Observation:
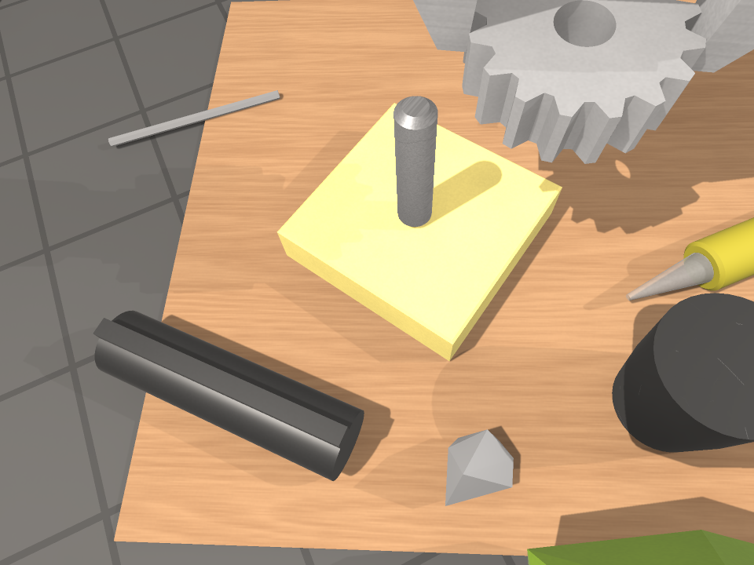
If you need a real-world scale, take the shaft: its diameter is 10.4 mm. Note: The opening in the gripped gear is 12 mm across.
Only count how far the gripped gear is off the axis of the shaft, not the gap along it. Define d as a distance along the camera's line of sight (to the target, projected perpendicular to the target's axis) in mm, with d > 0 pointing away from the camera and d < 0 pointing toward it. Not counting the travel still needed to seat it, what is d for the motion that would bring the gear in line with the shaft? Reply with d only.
-9.6
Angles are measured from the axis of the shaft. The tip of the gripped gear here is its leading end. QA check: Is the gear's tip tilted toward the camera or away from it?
The tip is tilted 5° away from the camera.
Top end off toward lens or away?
toward
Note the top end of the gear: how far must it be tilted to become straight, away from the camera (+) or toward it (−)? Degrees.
5°
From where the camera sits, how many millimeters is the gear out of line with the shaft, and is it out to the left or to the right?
31.7 mm, to the right
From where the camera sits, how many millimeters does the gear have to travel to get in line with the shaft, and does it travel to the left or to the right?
31.7 mm, to the left
